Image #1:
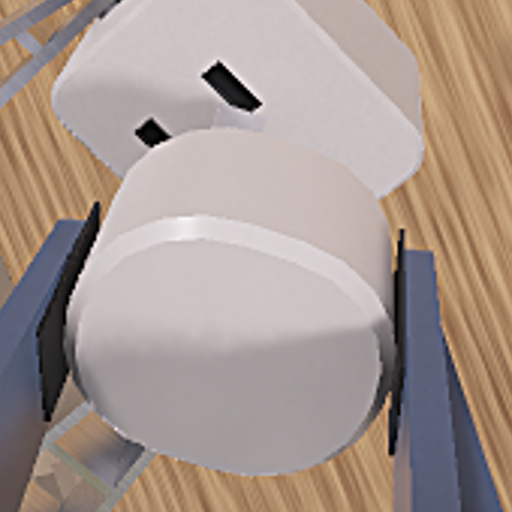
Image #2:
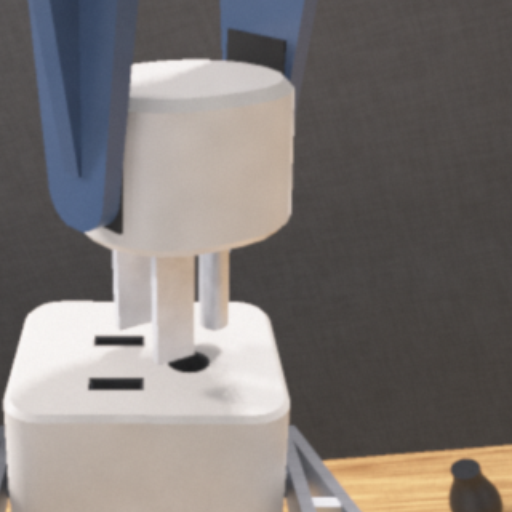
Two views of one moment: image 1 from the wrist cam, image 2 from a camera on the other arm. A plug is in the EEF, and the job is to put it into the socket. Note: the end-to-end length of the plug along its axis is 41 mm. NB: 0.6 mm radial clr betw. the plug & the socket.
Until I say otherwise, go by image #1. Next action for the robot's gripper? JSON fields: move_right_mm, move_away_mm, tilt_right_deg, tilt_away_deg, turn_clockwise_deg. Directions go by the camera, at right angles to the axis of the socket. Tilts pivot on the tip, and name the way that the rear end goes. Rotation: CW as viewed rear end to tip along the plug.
{"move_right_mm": -5.9, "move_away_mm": -0.2, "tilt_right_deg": 0, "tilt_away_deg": 2, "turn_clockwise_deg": 29}

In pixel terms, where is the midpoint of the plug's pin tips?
(264, 167)

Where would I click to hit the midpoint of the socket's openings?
(223, 144)

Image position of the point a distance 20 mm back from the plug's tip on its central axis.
(248, 248)

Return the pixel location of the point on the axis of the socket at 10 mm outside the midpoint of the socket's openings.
(213, 182)

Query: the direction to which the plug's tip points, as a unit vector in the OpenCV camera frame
[0.06, -0.39, 0.92]

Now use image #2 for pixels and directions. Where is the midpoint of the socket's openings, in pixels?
(150, 361)

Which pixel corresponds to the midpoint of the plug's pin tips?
(182, 334)

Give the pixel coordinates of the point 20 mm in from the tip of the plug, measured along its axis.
(181, 214)

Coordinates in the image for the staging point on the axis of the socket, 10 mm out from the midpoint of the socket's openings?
(150, 303)

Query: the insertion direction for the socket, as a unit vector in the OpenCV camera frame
[0.00, 0.94, 0.33]

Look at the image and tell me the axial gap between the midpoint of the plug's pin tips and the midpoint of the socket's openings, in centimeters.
0.3

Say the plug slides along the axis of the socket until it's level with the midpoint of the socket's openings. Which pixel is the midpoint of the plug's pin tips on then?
(181, 351)

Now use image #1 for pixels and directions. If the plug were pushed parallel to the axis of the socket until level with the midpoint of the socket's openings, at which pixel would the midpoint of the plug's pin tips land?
(266, 155)

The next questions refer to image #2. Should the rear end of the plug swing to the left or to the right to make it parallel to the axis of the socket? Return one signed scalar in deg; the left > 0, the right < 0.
-1
